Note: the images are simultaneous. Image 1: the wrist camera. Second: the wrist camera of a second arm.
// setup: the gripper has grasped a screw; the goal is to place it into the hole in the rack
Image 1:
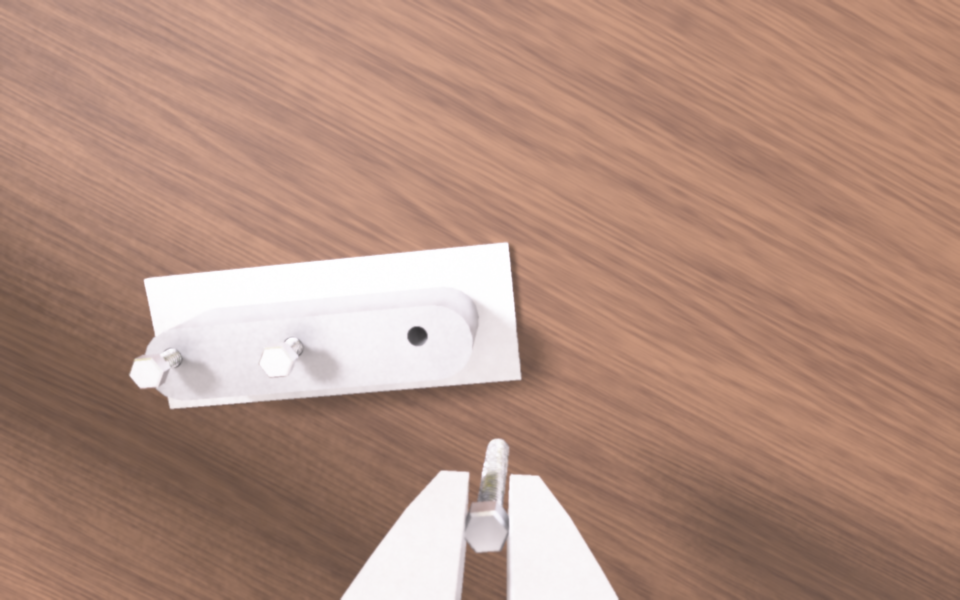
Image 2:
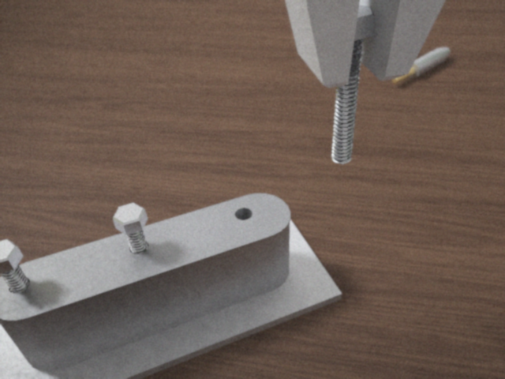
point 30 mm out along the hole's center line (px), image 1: (397, 370)
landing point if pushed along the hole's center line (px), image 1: (502, 404)
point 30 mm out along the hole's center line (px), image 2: (237, 134)
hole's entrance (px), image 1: (417, 336)
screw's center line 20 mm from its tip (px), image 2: (347, 87)
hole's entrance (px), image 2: (243, 213)
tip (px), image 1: (498, 448)
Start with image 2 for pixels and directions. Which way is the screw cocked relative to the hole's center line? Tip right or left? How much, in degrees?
right, 1°
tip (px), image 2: (341, 158)
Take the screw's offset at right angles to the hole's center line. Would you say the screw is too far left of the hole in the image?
No
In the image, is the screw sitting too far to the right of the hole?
Yes
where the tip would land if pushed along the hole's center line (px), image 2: (332, 237)
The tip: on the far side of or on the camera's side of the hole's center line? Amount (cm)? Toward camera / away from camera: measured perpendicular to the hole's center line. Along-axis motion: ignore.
camera's side, 0.93 cm
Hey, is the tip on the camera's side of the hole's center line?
yes
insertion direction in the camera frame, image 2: [0.04, 0.76, 0.65]
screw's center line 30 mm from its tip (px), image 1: (488, 513)
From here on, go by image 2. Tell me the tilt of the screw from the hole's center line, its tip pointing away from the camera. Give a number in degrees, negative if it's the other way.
+1
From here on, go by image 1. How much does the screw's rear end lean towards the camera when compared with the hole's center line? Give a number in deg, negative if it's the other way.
0
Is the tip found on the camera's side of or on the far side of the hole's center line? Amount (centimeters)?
far side, 1.15 cm
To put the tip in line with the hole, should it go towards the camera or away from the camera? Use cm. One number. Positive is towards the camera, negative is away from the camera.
+1.15
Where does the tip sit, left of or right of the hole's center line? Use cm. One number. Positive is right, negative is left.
+2.64
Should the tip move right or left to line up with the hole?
left
